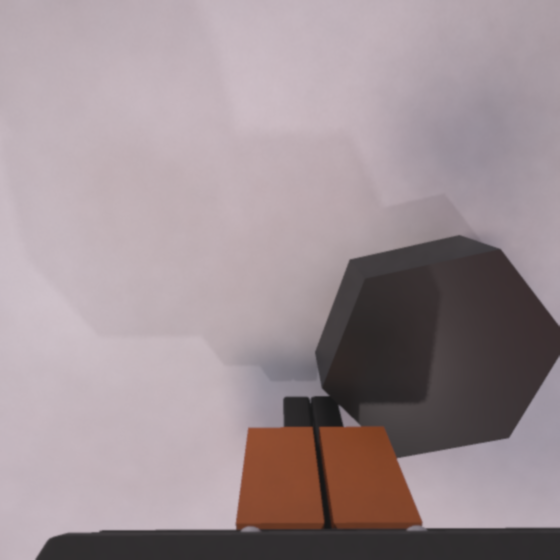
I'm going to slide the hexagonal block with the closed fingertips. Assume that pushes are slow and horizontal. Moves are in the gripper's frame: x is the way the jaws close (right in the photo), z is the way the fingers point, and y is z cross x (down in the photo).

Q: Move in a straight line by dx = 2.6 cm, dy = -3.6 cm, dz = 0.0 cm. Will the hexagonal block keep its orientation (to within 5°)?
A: No.
